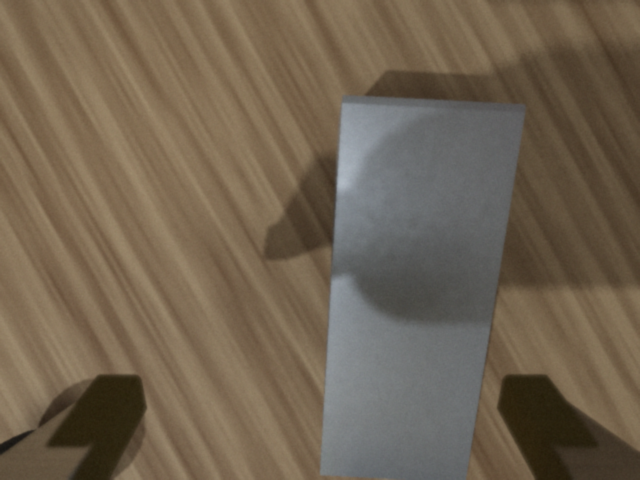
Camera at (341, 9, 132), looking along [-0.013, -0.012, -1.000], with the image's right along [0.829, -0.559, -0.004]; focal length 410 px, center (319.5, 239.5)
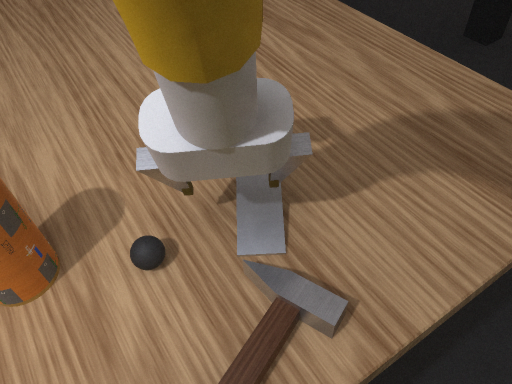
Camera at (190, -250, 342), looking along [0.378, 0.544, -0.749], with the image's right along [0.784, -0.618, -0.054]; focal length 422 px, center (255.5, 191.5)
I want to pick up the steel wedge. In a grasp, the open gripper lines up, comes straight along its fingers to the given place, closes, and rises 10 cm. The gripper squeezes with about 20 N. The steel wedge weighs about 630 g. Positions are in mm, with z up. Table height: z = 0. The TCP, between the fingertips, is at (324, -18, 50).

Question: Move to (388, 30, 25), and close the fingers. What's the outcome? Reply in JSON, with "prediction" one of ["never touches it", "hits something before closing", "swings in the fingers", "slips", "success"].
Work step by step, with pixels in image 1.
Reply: Open fingertips: (288, 63) and (563, 62)
Their height above the table: 25 mm
Way in: clear.
Between the pads: nothing. They close 5 mm to the side of it.
Answer: {"prediction": "never touches it"}

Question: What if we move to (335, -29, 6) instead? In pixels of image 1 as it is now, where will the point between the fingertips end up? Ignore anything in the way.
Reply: (372, 347)

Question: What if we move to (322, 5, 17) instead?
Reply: (270, 283)
